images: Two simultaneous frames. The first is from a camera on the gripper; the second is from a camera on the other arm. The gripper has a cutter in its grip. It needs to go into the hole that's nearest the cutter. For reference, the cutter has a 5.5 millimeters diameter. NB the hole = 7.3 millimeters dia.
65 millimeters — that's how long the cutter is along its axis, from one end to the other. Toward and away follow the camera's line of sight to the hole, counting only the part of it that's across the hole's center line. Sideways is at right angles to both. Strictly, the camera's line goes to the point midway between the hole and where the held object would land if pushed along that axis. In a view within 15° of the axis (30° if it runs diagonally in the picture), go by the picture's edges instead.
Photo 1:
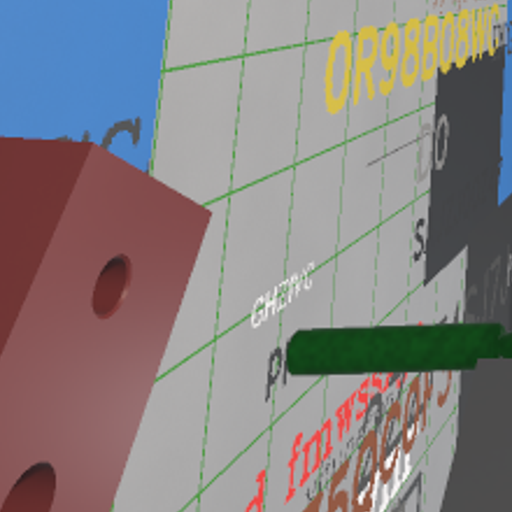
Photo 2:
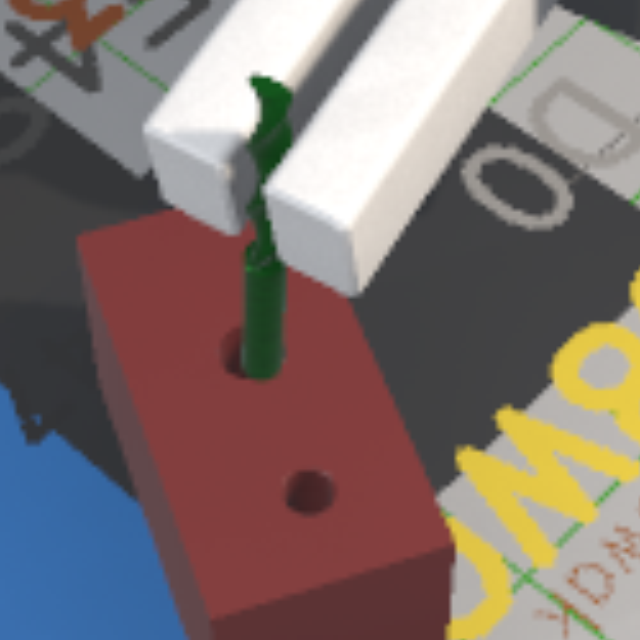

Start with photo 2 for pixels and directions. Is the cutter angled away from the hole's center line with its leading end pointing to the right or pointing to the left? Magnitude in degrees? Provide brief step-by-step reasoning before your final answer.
Leading end at (262, 364)
50 mm back along its center line: (268, 163)
If it were straight, that would be at (250, 129)
The difference has a component of 17.2 px to the right
At about 8.68 px/mm, that's 17.2 / 8.68 = 2.0 mm
Its tail end leans asin(2.0 / 50) = 2° that way, so its leading end points to the left
Answer: left, 2 deg
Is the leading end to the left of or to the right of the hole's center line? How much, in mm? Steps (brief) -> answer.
Leading end at (262, 364), hole at (308, 490)
Gap along the axis ≈ 27.3 mm
Pushed straight in, it lands at (267, 468)
Its miss has a component of 39.8 px to the left
Scale that way ≈ 6.98 px/mm
Offset = 39.8 / 6.98 = 5.7 mm
Answer: left, 5.7 mm
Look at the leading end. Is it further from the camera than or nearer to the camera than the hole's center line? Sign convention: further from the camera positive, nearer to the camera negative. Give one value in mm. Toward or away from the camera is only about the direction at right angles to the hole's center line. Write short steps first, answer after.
Photo 2: leading end at (262, 364), hole at (308, 490)
Photo 1: leading end at (293, 352), hole at (112, 286)
Let g be the gap along the axis, d the offset away from photo 2's camera, and s the offset to the right in photo 2
s ≈ -5.7 mm
In photo 2 it looks 16.8 mm out along the axis: 0.49 g + 0.87 d + 0.02 s = 16.8
In photo 1 it looks 24.9 mm out along the axis: 0.84 g - 0.23 d - 0.49 s = 24.9
Solving: g = 27.4 mm, d = 4.0 mm
Answer: 4.0
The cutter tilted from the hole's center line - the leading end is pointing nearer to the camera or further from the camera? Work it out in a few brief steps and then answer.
If it were straight, the cutter would be seen about 33° from end-on
It's seen about 27° from end-on
Its tail end leans 33 - 27 = 6° nearer to the camera, so its leading end points further from the camera
Answer: further
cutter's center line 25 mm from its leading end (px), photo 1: (470, 346)
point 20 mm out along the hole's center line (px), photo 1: (243, 297)
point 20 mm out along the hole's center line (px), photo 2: (306, 417)
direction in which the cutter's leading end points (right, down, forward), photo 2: [0.03, 0.54, 0.84]
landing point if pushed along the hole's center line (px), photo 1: (112, 335)
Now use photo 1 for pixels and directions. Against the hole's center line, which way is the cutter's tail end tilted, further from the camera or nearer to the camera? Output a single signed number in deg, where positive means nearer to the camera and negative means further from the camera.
0
